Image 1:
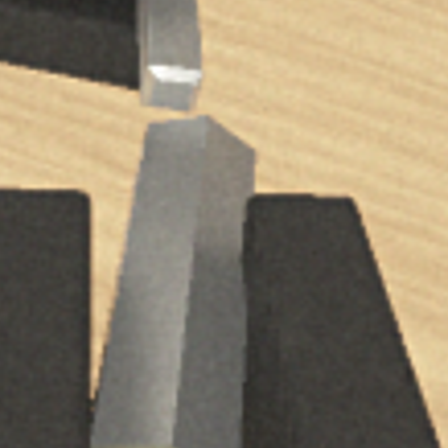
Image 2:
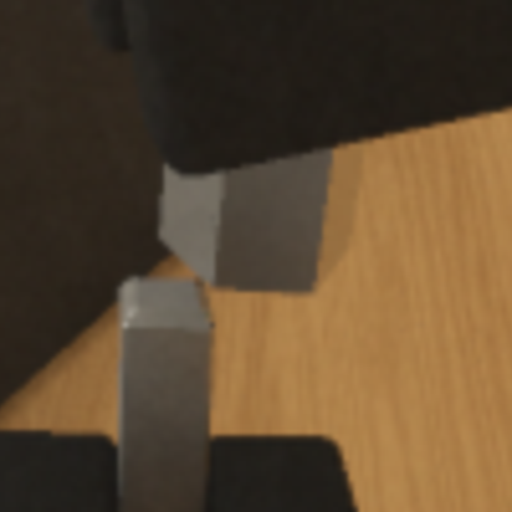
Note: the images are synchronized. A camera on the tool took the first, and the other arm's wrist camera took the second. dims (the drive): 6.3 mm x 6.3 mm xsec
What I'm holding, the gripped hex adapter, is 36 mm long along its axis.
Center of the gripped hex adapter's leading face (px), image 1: (195, 155)
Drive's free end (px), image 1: (171, 95)
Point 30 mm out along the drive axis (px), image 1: (183, 352)
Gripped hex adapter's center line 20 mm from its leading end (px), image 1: (175, 317)
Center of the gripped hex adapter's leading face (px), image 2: (254, 245)
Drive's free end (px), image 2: (166, 293)
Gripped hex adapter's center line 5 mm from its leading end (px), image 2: (260, 187)
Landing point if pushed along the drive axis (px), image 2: (253, 270)
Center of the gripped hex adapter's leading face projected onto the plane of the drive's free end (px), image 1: (194, 142)
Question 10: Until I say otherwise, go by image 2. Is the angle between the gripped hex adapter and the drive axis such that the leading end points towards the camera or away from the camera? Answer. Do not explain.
Away
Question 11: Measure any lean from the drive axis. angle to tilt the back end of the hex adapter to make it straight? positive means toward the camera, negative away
-7.9°
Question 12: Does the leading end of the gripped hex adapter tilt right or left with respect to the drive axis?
Left
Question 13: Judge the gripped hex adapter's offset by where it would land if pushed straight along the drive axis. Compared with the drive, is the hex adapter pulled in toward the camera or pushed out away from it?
Pushed out
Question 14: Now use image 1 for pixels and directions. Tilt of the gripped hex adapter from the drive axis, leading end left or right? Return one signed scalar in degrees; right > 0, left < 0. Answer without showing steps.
8.4
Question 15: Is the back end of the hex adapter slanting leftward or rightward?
It slants leftward.
